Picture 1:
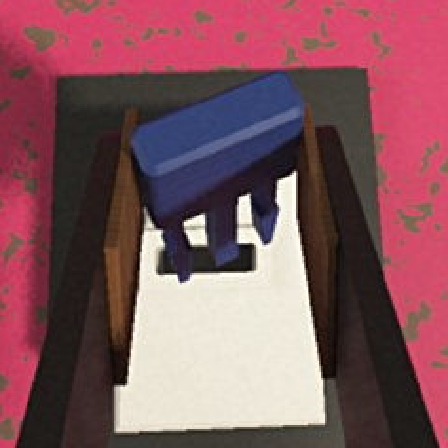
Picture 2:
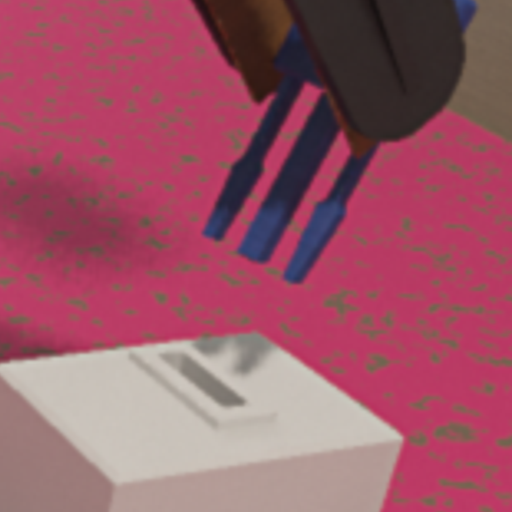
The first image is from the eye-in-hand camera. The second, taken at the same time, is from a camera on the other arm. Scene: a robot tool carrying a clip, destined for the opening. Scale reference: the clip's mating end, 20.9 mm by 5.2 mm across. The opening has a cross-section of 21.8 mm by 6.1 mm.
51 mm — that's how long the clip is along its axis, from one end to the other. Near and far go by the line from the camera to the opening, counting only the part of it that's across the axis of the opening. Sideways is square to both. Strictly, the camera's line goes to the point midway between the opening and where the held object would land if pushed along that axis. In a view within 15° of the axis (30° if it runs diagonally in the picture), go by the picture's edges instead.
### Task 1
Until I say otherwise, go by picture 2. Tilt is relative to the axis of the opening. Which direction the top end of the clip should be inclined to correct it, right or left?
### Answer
It should be inclined to the left.

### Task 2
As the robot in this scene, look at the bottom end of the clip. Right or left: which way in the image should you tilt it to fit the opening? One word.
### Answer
right

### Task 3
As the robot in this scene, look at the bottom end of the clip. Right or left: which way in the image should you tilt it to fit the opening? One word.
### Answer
right

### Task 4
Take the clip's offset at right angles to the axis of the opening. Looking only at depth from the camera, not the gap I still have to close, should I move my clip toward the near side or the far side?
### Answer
Toward the far side.

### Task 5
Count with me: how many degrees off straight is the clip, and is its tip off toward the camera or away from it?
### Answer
13 degrees, toward the camera.

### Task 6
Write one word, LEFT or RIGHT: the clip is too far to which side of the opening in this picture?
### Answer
RIGHT
